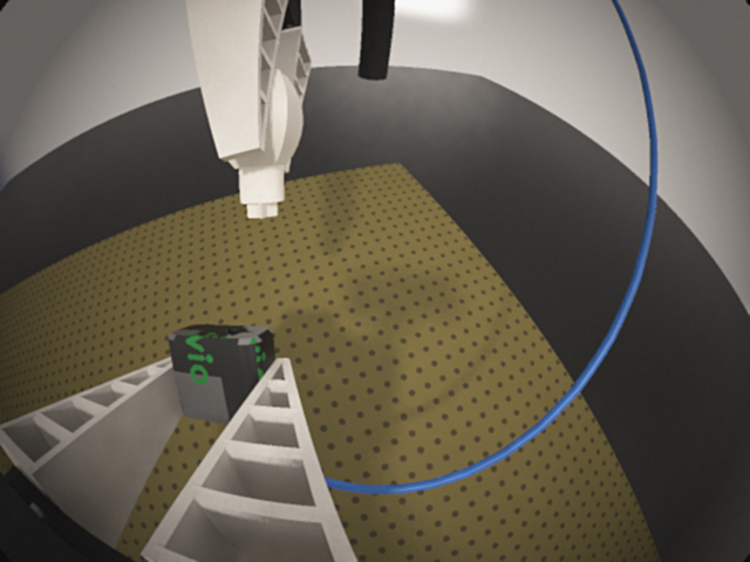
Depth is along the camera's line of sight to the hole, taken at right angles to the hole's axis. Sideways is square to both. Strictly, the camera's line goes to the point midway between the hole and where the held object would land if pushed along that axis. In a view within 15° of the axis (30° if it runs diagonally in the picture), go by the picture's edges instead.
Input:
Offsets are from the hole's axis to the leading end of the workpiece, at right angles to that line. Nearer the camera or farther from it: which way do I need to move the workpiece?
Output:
Nearer the camera.
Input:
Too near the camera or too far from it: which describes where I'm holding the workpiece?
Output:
Too far from it.
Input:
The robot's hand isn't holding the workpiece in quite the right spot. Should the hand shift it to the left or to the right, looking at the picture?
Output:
It should shift it to the left.
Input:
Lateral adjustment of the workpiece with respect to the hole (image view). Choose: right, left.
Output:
Left
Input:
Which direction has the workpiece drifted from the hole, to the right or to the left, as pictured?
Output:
It has drifted to the right.
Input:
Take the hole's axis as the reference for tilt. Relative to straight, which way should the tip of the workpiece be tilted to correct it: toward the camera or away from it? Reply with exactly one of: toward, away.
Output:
toward
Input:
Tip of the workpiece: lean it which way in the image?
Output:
Left
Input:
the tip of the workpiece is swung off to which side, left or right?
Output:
right
